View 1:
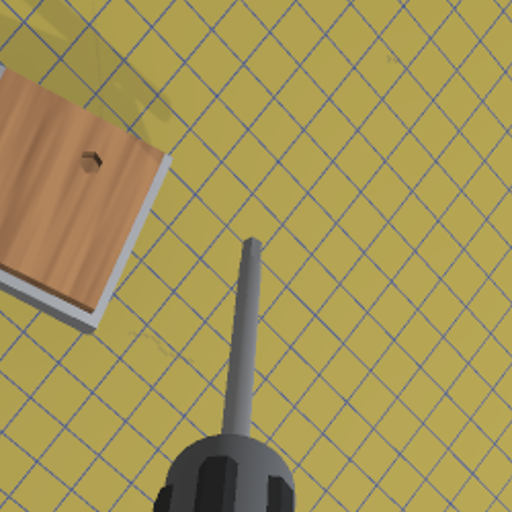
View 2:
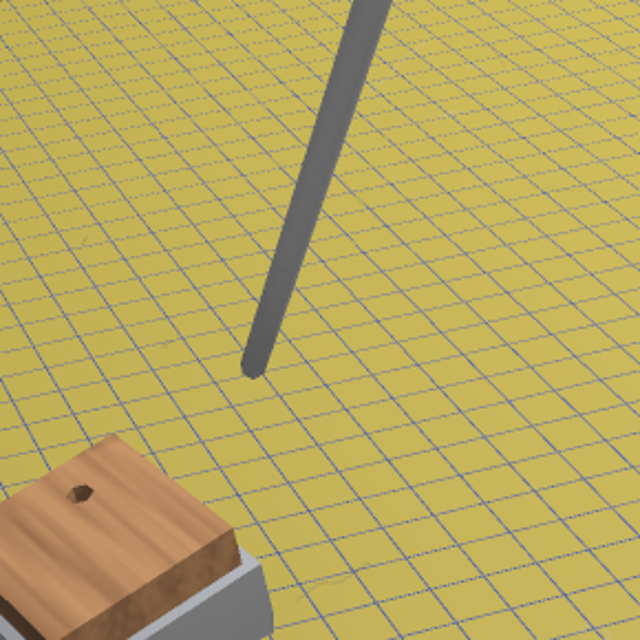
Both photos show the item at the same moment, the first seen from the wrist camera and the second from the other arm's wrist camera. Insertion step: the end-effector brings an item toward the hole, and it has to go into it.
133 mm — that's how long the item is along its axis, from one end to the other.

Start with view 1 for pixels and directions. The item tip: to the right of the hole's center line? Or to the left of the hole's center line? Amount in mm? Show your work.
Tip at [252, 246], hole at [90, 162]
Gap along the axis ≈ 3.1 mm
Pushed straight in, it lands at [248, 249]
Its miss has a component of 157.2 px to the right
Scale that way ≈ 5.93 px/mm
Offset = 157.2 / 5.93 = 26.5 mm
Answer: Right, 26.5 mm
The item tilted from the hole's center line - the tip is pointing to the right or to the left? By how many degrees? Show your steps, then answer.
Tip at [252, 246]
50 mm back along its center line: [241, 365]
If it were straight, that would be at [328, 181]
The difference has a component of 75.5 px to the left
At about 7.12 px/mm, that's 75.5 / 7.12 = 10.6 mm
Its tail end leans asin(10.6 / 50) = 12° that way, so its tip points to the right
Answer: Right, 12°
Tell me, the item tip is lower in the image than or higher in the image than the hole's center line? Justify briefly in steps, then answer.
Tip at [252, 246], hole at [90, 162]
Gap along the axis ≈ 3.1 mm
Pushed straight in, it lands at [248, 249]
Its miss has a component of 78.1 px toward the bottom of the picture
Scale that way ≈ 6.07 px/mm
Offset = 78.1 / 6.07 = 12.9 mm
Answer: Lower
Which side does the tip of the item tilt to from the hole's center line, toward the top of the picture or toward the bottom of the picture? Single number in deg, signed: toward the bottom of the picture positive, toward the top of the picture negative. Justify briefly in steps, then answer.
Tip at [252, 246]
50 mm back along its center line: [241, 365]
If it were straight, that would be at [328, 181]
The difference has a component of 179.2 px toward the bottom of the picture
At about 7.42 px/mm, that's 179.2 / 7.42 = 24.2 mm
Its tail end leans asin(24.2 / 50) = 29° that way, so its tip points toward the top of the picture
Answer: -29
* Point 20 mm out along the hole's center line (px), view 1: [103, 131]
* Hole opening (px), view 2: [79, 494]
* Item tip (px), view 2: [252, 368]
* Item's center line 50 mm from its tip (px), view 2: [324, 147]
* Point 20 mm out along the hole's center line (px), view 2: [39, 374]
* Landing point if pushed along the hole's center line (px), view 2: [256, 386]
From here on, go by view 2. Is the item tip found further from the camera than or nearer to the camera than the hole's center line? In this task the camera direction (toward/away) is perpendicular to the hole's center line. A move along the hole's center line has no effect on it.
Further
